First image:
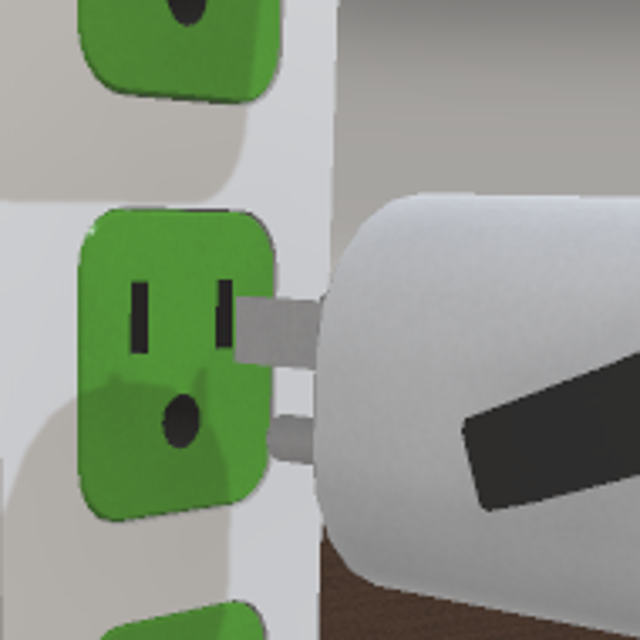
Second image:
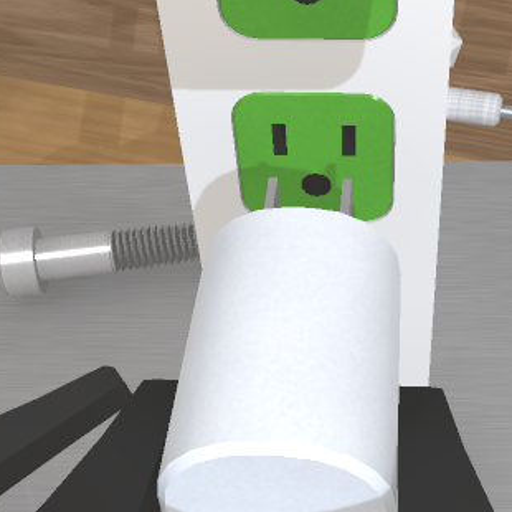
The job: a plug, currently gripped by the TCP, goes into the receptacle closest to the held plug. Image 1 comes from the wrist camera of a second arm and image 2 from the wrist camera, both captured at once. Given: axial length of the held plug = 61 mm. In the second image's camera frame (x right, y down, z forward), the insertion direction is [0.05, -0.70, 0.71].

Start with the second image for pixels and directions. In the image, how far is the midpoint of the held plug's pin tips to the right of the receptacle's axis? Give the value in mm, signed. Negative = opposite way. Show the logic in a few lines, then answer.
Tip at (312, 212), receptacle at (315, 161)
Gap along the axis ≈ 13.3 mm
Pushed straight in, it lands at (317, 163)
Its miss has a component of 2.2 px right
Scale that way ≈ 5.36 px/mm
Offset = 2.2 / 5.36 = 0.4 mm
Answer: 0.4
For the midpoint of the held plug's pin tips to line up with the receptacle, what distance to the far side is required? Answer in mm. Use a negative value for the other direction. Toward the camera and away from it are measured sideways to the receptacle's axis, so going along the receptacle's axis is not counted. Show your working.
The second image: tip at (312, 212), receptacle at (315, 161)
The first image: tip at (279, 378), receptacle at (182, 365)
Let g be the gap along the axis, d the offset away from the second image's camera, and s the offset to the right in the second image
s ≈ 0.4 mm
In the second image it looks 8.9 mm out along the axis: 0.66 g + 0.75 d = 8.9
In the first image it looks 0.3 mm across the axis (down is positive): 1.0 d = 0.3
Solving: g = 13.1 mm, d = 0.3 mm
Answer: -0.3
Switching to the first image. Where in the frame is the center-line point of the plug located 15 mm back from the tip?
(398, 391)
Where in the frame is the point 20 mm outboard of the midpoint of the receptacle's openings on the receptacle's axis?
(329, 380)
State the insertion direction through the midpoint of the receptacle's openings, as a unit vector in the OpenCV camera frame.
[-0.76, -0.17, 0.63]
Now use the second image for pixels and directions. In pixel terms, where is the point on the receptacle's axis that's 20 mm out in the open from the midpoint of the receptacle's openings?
(307, 237)
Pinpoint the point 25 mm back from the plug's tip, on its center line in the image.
(300, 320)
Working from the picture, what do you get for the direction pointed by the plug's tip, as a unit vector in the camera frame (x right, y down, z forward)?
[0.05, -0.70, 0.71]
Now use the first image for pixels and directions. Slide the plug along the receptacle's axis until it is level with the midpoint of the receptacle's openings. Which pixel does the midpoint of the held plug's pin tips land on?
(184, 368)
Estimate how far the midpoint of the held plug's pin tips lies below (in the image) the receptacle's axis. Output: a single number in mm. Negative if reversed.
0.3
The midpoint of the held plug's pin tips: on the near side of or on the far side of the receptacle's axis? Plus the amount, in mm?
0.4 mm to the far side
